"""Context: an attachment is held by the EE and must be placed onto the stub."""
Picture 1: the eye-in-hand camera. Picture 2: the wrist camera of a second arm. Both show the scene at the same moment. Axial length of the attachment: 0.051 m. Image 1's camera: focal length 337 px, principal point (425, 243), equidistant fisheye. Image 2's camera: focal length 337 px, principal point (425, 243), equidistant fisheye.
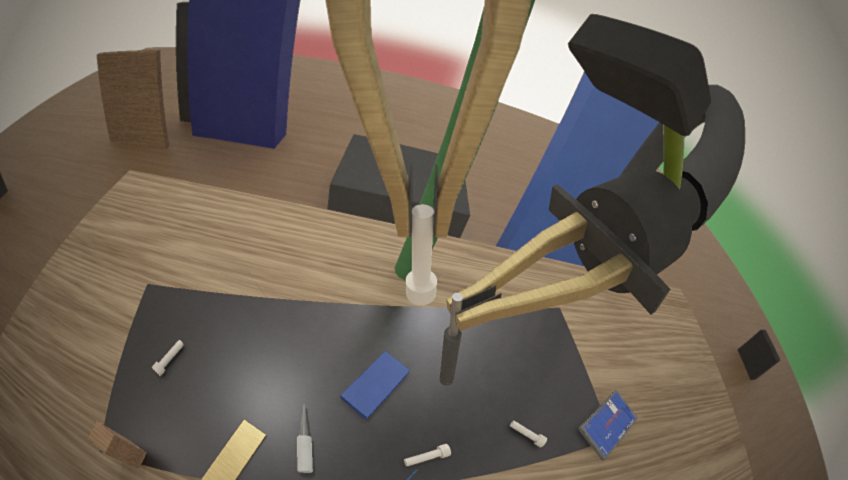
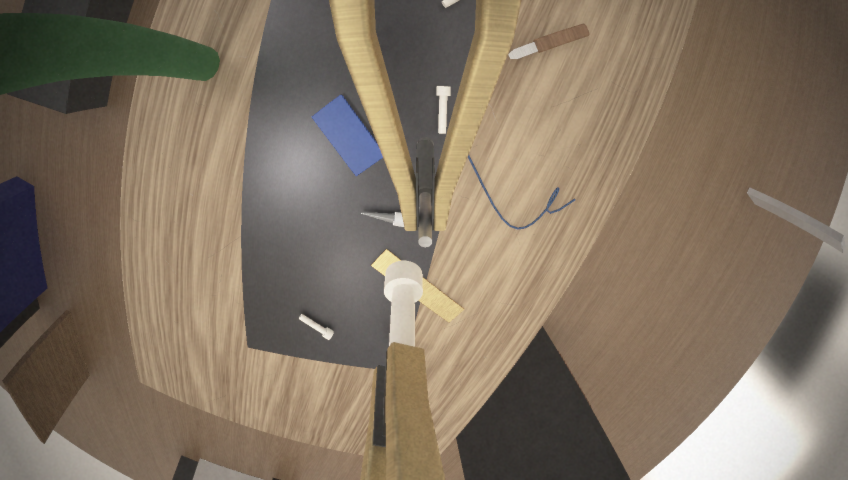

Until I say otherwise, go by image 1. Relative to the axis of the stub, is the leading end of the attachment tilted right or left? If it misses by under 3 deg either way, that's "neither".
neither
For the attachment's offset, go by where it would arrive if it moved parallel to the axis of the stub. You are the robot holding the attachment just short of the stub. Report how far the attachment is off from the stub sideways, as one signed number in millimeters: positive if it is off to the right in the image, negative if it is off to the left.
-17.8 mm
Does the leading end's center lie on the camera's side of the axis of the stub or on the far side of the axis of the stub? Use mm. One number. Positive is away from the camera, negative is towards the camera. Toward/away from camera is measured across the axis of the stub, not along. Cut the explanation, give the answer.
0.4
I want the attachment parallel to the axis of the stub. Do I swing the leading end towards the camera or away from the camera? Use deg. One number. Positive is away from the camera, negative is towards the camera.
-1
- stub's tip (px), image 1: (457, 296)
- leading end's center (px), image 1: (421, 293)
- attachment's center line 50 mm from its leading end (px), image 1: (422, 212)
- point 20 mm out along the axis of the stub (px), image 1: (460, 268)
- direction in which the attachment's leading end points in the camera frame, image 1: [-0.02, 0.72, 0.69]
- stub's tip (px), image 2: (425, 241)
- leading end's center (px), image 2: (403, 274)
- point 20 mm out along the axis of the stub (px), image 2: (425, 280)
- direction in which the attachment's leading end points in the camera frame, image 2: [-0.03, -0.61, 0.79]
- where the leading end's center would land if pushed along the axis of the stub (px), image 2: (403, 273)
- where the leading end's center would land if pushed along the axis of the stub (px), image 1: (421, 294)
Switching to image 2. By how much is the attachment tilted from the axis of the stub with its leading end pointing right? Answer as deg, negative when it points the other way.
-2
